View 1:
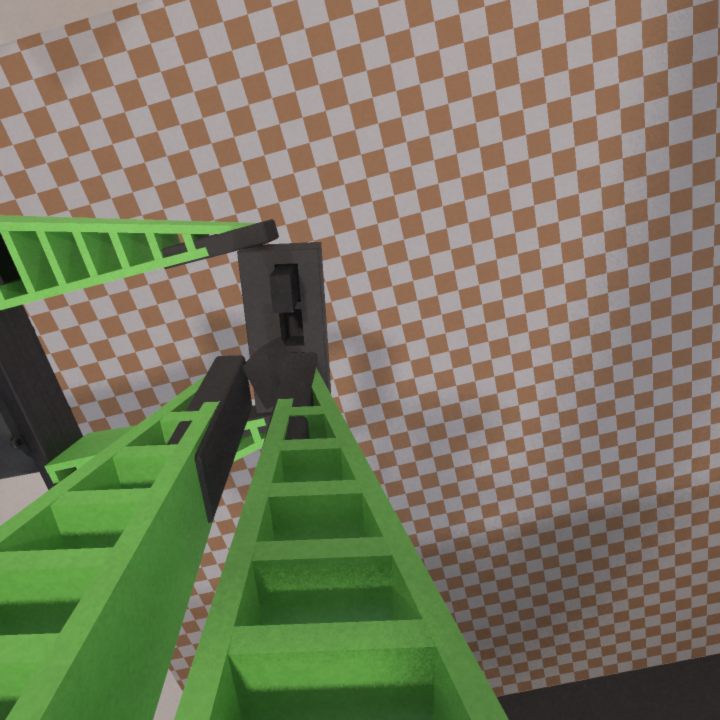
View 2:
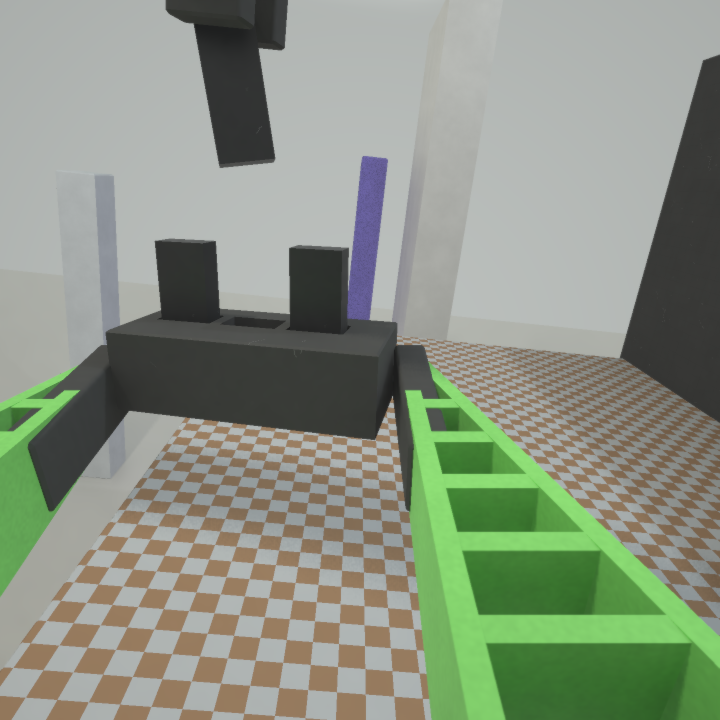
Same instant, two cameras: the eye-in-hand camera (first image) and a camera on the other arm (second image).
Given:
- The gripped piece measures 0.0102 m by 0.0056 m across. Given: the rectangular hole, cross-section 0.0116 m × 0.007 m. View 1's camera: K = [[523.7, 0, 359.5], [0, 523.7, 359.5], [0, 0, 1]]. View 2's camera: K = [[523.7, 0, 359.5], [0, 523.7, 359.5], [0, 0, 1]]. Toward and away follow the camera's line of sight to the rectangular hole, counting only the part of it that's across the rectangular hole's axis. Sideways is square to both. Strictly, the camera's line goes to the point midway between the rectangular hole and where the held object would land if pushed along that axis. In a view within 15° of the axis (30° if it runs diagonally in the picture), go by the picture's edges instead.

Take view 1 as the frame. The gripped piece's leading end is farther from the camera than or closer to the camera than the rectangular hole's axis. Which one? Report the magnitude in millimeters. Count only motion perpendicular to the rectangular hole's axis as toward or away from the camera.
Closer, 0.4 mm
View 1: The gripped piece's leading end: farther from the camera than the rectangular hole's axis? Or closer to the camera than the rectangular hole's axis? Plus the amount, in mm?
Closer, 0.4 mm
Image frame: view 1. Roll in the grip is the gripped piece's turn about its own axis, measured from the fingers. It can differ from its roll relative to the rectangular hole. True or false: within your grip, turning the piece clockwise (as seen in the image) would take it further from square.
False
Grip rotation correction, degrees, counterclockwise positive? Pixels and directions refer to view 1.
-25°
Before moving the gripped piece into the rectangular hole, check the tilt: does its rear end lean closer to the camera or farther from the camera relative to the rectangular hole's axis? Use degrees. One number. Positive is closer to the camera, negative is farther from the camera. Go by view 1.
+9
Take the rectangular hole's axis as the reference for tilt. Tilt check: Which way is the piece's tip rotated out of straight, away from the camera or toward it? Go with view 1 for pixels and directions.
The tip is rotated 9° away from the camera.
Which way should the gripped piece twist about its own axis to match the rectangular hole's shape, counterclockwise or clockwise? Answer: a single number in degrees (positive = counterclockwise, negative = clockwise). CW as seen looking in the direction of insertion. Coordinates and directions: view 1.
-25
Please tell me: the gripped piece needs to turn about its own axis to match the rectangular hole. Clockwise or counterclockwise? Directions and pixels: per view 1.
Clockwise
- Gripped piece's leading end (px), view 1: (280, 359)
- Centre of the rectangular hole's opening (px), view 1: (291, 327)
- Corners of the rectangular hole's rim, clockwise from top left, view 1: (278, 310), (301, 308), (304, 345), (282, 346)
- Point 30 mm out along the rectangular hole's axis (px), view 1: (279, 360)
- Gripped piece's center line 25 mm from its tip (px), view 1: (266, 380)
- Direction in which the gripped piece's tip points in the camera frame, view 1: [-0.04, -0.18, 0.98]
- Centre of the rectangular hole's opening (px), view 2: (253, 322)
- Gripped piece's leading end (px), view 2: (247, 163)
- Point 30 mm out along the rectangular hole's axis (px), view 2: (248, 165)
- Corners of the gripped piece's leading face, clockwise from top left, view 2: (218, 164), (275, 158), (273, 162), (219, 168)
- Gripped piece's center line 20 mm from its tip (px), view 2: (227, 43)
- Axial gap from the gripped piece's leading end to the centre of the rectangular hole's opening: 30.4 mm
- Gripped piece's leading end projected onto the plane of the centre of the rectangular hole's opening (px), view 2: (252, 322)
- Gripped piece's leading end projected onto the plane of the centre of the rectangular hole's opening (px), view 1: (292, 326)
